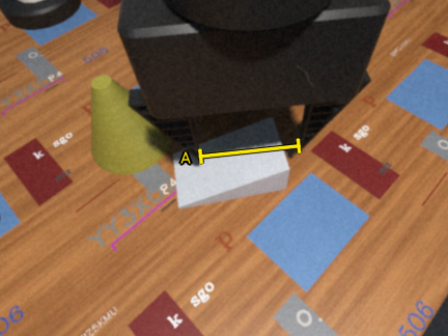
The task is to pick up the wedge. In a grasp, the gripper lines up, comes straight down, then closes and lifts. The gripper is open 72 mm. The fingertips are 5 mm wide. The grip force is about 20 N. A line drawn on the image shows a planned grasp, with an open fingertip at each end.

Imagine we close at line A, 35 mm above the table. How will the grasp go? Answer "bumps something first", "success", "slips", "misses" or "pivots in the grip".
misses
